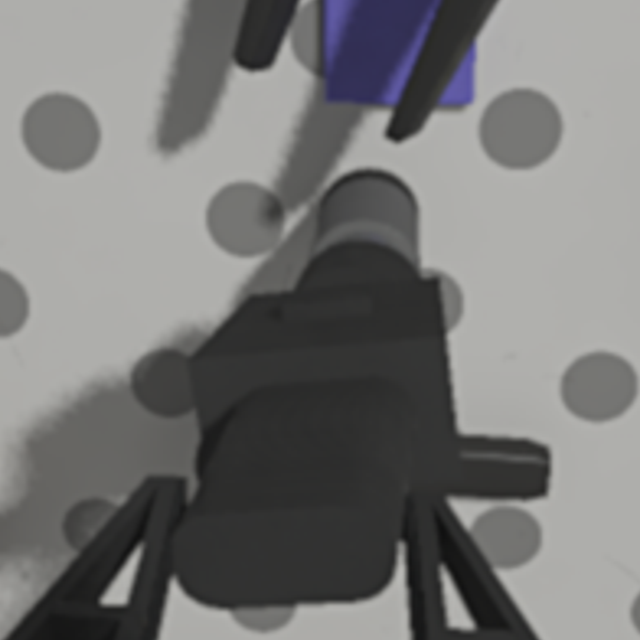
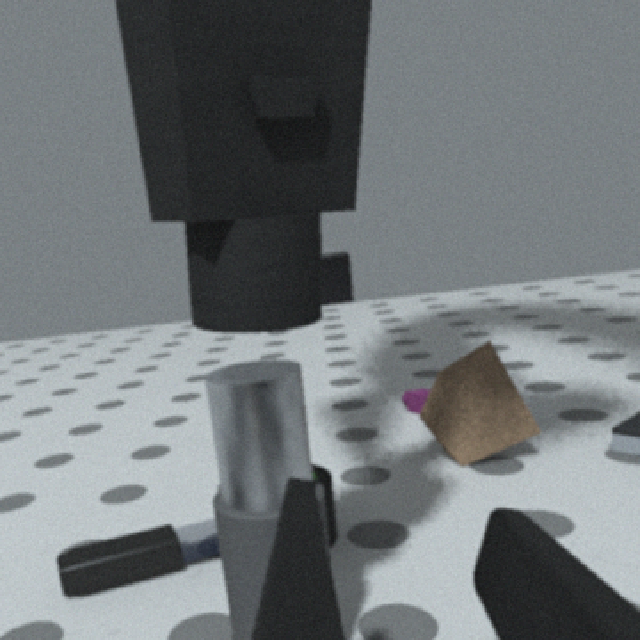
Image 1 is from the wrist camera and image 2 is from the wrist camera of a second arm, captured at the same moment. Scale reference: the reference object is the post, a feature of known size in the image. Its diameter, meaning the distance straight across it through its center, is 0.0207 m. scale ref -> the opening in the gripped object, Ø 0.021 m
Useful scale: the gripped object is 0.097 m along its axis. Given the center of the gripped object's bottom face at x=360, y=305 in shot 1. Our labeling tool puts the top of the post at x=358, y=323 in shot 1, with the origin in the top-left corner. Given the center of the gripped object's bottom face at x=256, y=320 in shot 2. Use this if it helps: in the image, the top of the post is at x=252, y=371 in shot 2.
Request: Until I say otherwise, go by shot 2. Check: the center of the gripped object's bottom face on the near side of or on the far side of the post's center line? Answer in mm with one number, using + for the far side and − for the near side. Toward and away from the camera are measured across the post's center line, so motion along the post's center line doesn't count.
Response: -8

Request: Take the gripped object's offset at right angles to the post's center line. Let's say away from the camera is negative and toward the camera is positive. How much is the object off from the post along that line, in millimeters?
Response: +8 mm

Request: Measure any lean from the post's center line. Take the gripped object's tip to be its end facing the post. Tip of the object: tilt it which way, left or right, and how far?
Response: 4° to the right

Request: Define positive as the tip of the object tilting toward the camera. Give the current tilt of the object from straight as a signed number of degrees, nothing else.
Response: -2

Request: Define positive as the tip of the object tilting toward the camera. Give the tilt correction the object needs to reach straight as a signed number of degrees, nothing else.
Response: 2

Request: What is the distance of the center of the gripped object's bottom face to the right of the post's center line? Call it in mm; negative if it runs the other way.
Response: 2
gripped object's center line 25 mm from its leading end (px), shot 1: x=347, y=349
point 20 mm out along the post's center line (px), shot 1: x=354, y=363
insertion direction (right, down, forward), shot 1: [0.07, -0.35, 0.93]
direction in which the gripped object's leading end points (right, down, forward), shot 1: [0.13, -0.30, 0.95]
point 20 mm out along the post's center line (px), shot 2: x=241, y=275
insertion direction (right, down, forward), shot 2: [0.13, 0.95, 0.29]
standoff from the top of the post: 12 mm
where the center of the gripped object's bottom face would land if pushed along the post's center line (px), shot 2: x=263, y=378
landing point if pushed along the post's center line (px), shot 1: x=363, y=284

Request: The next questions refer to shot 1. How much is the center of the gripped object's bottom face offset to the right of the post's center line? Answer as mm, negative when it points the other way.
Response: 0
